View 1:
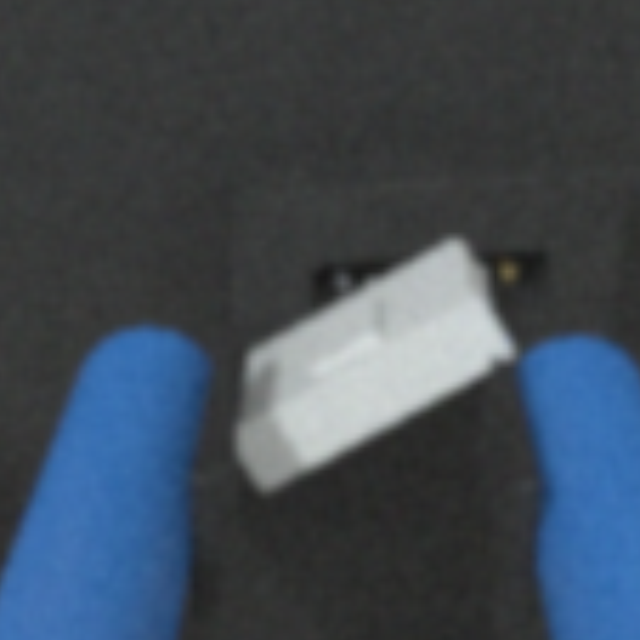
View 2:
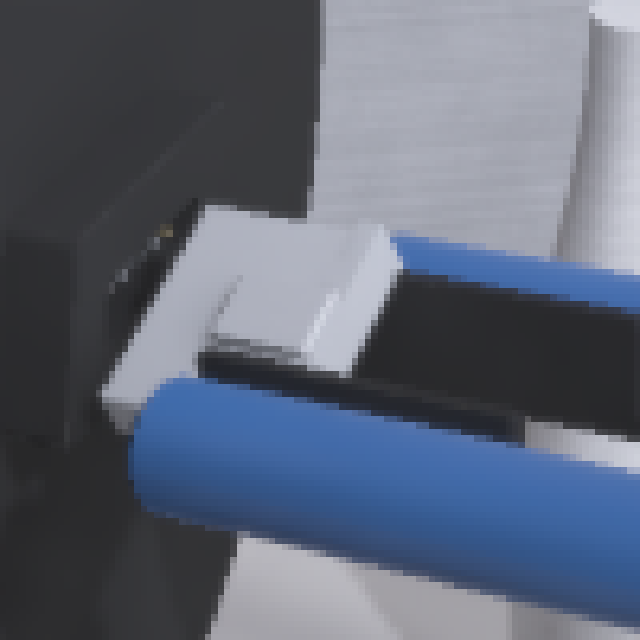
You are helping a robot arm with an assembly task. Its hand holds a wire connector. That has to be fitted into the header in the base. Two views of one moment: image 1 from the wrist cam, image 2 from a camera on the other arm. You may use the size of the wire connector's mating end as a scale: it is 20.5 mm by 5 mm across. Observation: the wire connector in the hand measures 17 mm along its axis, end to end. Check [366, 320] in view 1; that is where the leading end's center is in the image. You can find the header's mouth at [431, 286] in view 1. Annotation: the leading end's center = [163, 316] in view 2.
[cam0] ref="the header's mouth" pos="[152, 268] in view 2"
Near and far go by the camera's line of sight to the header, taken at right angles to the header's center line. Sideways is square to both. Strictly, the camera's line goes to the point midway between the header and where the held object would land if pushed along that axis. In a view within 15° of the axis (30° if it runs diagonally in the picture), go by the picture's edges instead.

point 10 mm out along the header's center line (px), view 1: [463, 341]
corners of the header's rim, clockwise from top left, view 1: [312, 265], [550, 248], [545, 307], [311, 324]
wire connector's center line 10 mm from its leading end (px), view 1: [367, 363]
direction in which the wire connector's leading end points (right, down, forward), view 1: [0.00, -0.34, 0.94]
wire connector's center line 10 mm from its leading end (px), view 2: [265, 337]
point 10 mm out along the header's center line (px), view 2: [263, 293]
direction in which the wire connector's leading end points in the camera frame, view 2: [-0.81, -0.07, 0.59]
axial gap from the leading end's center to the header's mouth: 3.6 mm
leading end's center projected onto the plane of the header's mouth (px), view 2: [123, 307]
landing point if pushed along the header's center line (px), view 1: [357, 300]
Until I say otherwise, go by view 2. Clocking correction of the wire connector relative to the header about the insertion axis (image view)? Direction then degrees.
CW 32 deg
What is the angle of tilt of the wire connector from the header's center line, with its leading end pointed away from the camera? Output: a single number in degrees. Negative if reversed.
15
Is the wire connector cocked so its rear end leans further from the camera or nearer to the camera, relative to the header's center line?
nearer
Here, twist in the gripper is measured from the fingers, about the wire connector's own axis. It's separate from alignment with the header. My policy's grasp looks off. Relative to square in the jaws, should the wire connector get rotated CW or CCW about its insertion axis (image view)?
CW
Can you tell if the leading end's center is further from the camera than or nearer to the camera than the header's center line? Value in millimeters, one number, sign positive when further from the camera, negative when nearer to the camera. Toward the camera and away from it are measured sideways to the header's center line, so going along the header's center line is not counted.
-5.5
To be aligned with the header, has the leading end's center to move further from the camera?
yes
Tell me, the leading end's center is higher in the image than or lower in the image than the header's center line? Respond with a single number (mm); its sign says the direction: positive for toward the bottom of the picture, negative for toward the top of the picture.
3.7
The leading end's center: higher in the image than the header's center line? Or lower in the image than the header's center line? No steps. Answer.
lower
